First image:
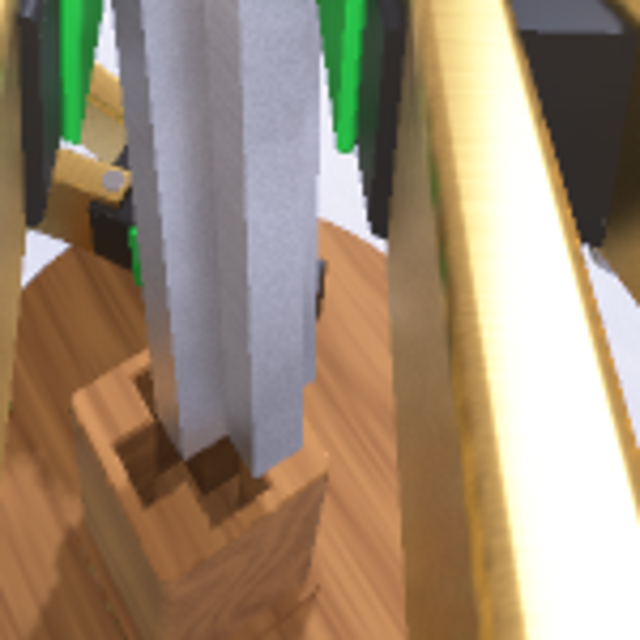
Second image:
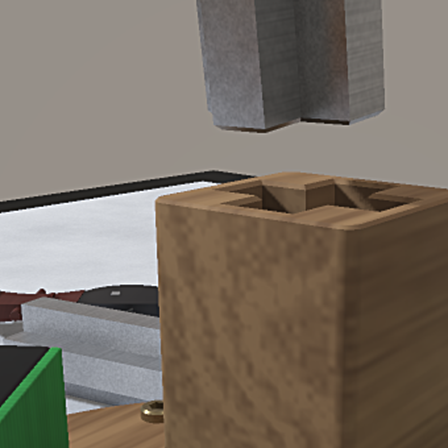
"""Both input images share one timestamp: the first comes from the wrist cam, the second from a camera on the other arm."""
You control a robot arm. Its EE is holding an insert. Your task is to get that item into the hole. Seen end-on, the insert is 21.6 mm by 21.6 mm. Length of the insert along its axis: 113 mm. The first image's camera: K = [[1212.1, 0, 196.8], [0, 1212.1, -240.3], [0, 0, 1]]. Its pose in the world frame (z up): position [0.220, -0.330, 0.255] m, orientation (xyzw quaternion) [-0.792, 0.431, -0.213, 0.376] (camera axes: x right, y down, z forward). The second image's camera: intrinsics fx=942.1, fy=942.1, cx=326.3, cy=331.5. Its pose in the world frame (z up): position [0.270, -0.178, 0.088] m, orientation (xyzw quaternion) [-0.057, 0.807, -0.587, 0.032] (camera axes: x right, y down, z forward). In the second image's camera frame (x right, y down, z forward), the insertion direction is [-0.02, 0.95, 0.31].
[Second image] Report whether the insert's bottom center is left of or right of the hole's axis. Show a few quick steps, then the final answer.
Bottom at [294, 115], hole at [315, 194]
Gap along the axis ≈ 9.0 mm
Pushed straight in, it lands at [294, 187]
Its miss has a component of 21.2 px left
Scale that way ≈ 8.03 px/mm
Offset = 21.2 / 8.03 = 2.6 mm
Answer: left
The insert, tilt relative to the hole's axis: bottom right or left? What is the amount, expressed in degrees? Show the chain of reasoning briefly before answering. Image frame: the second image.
Bottom at [294, 115]
10 mm back along its center line: [288, 31]
If it were straight, that would be at [295, 30]
The difference has a component of 6.3 px left
At about 8.32 px/mm, that's 6.3 / 8.32 = 0.8 mm
Its rear end leans asin(0.8 / 10) = 5° that way, so its bottom points right
Answer: right, 5°
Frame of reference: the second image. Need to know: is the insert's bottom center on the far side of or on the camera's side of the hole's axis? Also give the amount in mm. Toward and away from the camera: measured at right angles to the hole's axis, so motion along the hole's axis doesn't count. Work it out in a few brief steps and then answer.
The second image: bottom at [294, 115], hole at [315, 194]
The first image: bottom at [236, 399], hole at [198, 430]
Let g be the gap along the axis, d the offset away from the second image's camera, and s the offset to the right in the second image
s ≈ -2.6 mm
In the second image it looks 9.7 mm out along the axis: 0.99 g + 0.17 d = 9.7
In the first image it looks 5.2 mm across the axis (right is positive): 0.93 d - 0.37 s = 5.2
Solving: g = 9.0 mm, d = 4.6 mm
Answer: far side, 4.6 mm
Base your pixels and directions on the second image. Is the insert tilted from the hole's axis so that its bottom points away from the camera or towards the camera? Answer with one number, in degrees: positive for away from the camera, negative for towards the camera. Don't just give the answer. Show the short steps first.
If it were straight, the insert would be seen about 85° from end-on
It's seen about 80° from end-on
Its rear end leans 85 - 80 = 5° towards the camera, so its bottom points away from the camera
Answer: 5
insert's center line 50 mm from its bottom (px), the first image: [226, 165]
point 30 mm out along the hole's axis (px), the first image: [201, 330]
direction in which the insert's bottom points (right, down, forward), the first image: [0.04, 0.84, 0.54]
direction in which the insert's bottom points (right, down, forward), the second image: [0.06, 0.92, 0.40]
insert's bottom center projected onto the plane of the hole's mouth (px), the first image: [234, 426]
